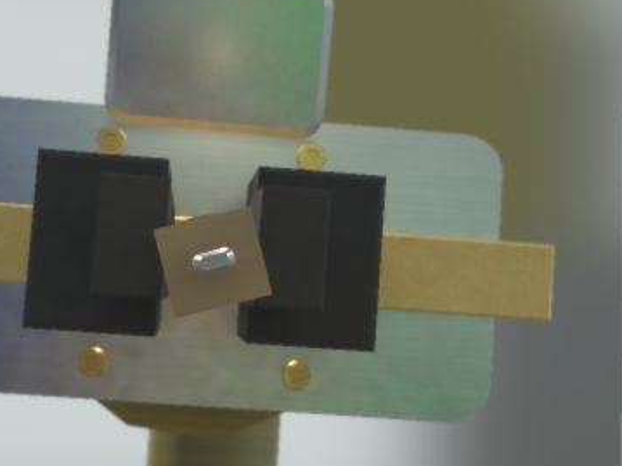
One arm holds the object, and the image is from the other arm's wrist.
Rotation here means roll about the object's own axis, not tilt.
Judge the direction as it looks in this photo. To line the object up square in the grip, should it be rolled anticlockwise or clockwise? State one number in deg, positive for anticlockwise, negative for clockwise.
-18
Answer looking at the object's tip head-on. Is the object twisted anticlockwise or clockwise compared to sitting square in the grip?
anticlockwise
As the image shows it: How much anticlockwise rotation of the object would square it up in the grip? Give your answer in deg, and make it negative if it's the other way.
-18
